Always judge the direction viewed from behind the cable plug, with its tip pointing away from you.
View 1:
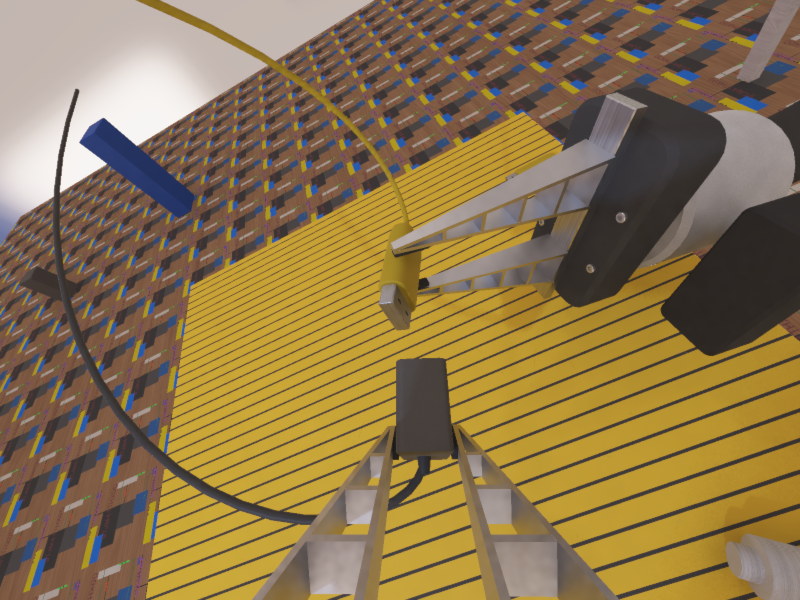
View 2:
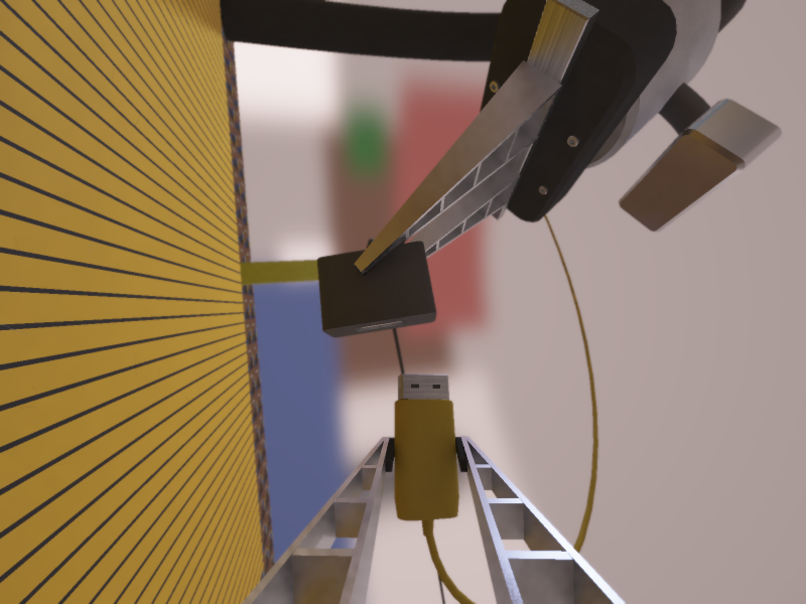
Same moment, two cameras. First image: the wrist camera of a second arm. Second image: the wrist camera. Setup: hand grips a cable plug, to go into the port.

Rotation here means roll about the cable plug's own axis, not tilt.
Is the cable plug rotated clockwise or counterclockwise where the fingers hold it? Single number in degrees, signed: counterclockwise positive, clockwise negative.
-17
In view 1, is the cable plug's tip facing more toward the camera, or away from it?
Toward
